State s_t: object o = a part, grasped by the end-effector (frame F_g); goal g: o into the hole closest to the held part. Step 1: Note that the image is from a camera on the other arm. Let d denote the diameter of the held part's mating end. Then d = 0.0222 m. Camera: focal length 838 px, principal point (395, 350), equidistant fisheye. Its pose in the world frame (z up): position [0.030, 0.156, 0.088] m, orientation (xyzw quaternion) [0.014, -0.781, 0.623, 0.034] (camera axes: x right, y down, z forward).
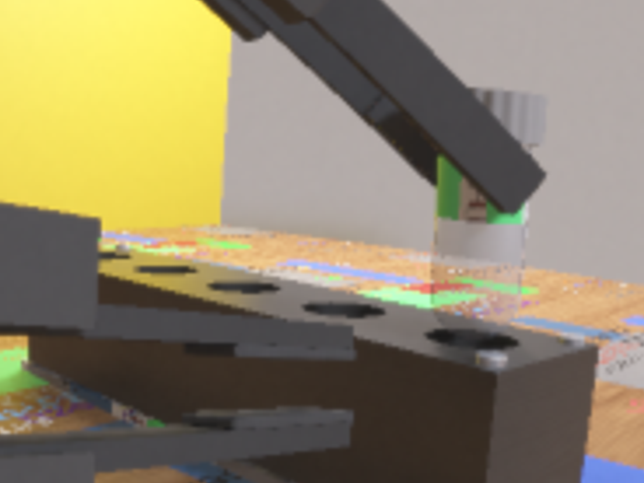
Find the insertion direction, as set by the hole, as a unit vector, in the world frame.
[0.00, 0.00, -1.00]

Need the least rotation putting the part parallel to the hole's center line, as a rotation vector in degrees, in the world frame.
[1, -1, 0]

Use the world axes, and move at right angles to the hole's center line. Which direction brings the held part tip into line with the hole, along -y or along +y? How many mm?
Hard to tell from this view: somewhere between 12.0 mm -y and 3.0 mm +y. I'd look again from closer, or from another side.

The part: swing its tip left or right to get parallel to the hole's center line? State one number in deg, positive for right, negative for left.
-1

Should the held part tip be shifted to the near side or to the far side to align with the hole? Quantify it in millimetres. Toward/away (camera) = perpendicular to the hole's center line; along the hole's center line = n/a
Can't tell exactly from this view: probably between 15.0 mm to the near side and 3.0 mm to the far side. I'd look again from closer, or from another side.
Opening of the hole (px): (472, 338)
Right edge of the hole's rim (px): (520, 343)
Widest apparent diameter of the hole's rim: 96 px
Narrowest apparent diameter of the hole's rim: 19 px
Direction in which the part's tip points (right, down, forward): [-0.06, 0.97, 0.24]

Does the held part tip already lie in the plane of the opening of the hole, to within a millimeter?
Yes
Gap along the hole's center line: 0.2 mm
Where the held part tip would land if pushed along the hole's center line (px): (471, 338)
